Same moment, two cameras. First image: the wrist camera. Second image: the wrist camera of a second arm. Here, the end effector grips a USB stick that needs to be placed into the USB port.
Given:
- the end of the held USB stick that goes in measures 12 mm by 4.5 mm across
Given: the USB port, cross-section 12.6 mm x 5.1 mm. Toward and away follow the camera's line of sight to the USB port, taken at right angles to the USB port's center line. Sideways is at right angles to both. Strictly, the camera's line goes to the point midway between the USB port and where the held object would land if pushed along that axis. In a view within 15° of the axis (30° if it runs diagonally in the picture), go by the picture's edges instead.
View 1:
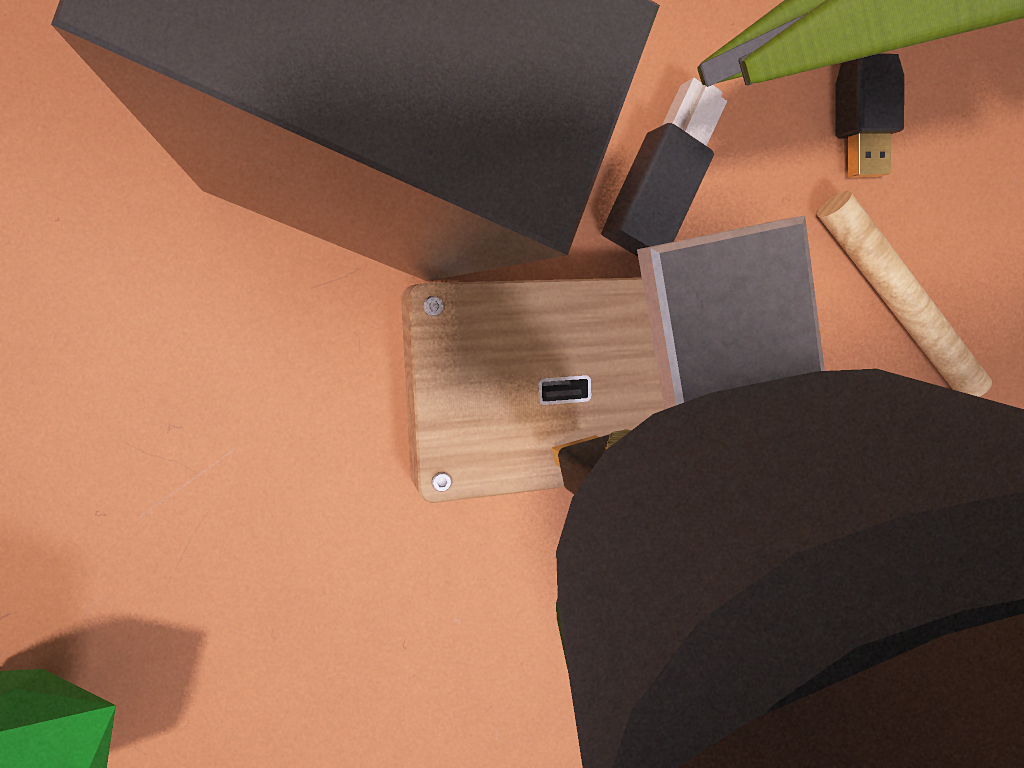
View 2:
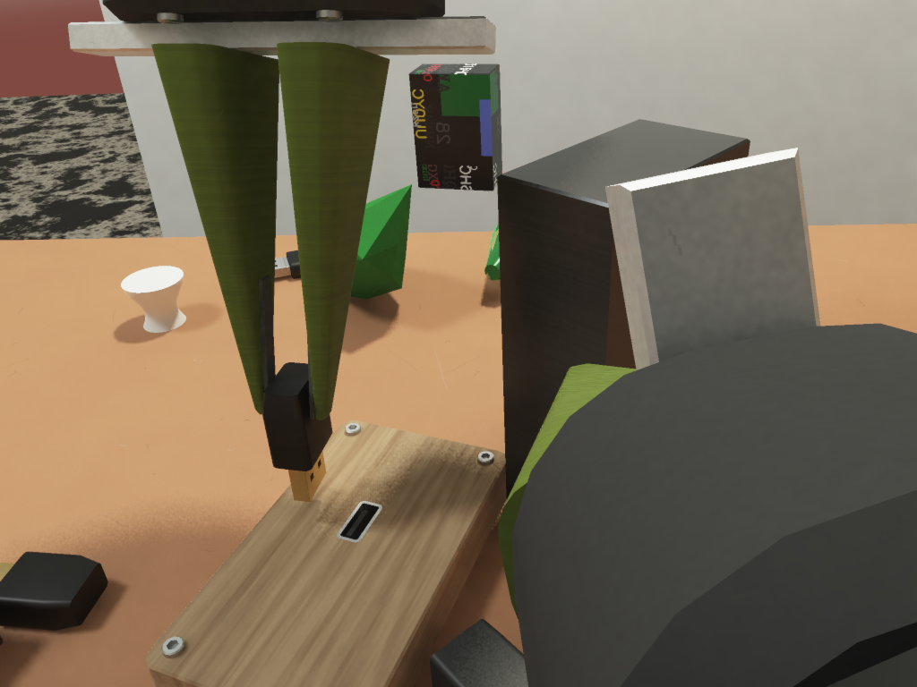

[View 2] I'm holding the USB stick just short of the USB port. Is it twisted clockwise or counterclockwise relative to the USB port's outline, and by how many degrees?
Counterclockwise, 10.1 degrees.
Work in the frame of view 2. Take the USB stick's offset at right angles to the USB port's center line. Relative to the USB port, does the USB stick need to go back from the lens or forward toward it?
Forward toward the lens, 8.8 mm.
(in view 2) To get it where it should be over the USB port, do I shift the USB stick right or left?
right
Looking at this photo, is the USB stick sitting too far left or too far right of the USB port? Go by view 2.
It's sitting too far left.
